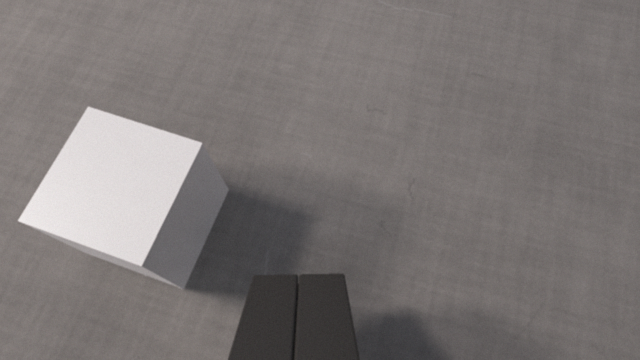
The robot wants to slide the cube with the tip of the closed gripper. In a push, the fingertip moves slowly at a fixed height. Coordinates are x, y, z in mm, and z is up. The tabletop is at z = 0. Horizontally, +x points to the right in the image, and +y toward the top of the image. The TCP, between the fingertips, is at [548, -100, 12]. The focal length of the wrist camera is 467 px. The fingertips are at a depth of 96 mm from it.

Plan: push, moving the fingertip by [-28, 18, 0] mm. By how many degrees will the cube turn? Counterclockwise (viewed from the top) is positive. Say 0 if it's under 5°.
0
